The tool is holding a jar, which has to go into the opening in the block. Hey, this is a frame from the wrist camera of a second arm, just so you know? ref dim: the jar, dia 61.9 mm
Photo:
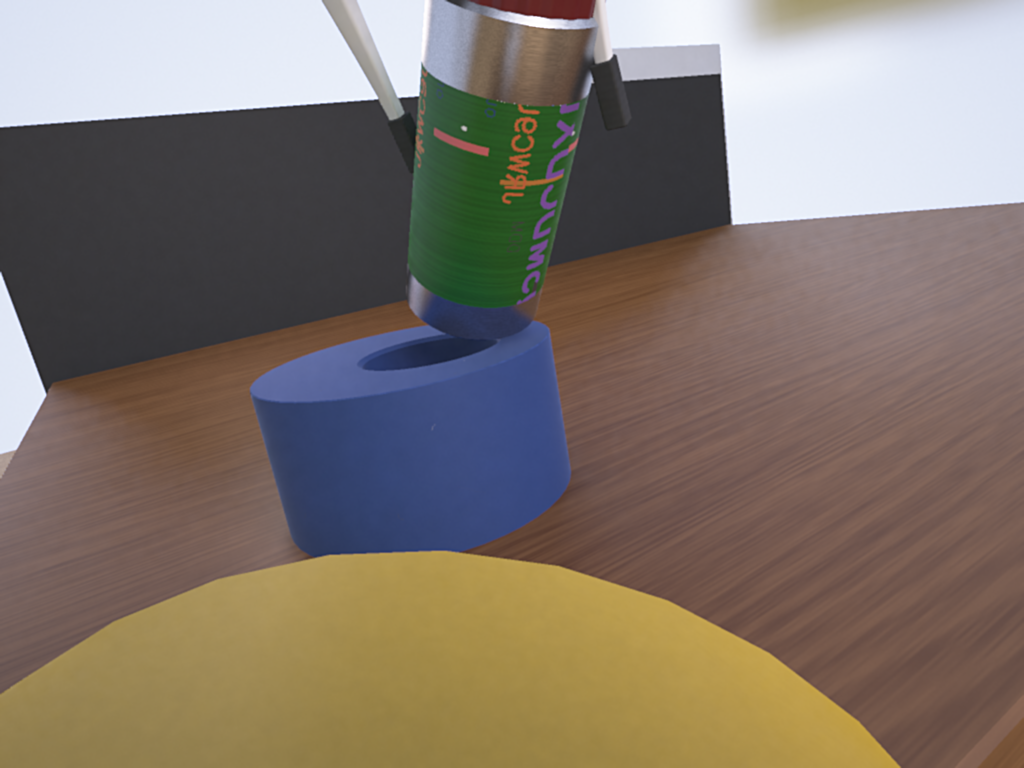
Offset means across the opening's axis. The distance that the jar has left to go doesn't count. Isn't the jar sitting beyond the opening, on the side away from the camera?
Yes
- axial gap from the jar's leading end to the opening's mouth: 17.7 mm
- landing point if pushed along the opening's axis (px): (478, 337)
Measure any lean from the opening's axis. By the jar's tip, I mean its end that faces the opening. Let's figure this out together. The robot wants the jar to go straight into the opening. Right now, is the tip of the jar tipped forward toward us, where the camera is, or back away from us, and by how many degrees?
Back away from us, 30 degrees.
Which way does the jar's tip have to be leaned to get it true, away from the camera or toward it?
Toward
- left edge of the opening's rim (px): (361, 362)
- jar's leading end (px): (471, 300)
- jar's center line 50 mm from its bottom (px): (486, 204)
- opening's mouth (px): (429, 349)
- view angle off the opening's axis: 79°
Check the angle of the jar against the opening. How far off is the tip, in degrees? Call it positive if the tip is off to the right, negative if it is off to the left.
-14°
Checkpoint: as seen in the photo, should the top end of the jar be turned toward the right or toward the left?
left
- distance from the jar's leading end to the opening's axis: 24.7 mm
